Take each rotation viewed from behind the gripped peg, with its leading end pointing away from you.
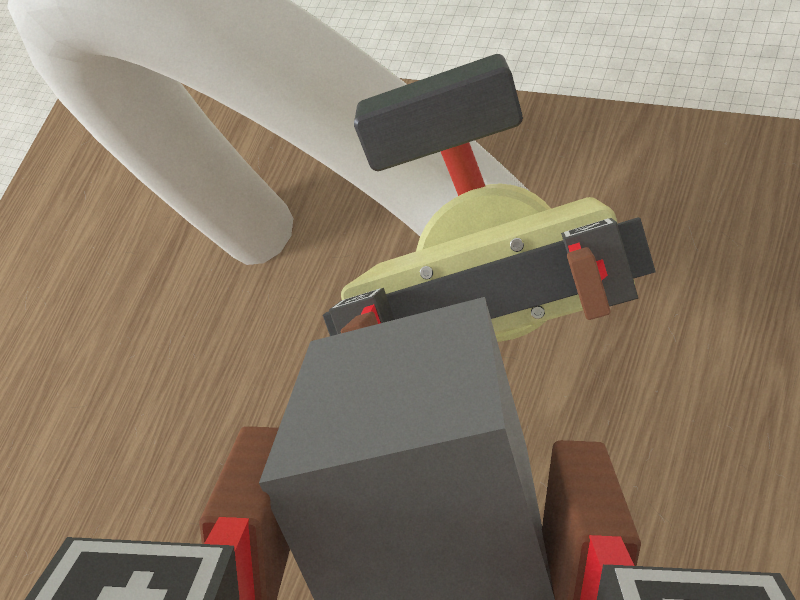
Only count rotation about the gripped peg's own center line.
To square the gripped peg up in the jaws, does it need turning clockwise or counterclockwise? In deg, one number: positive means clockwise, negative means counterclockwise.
18
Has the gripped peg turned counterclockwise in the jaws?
Yes
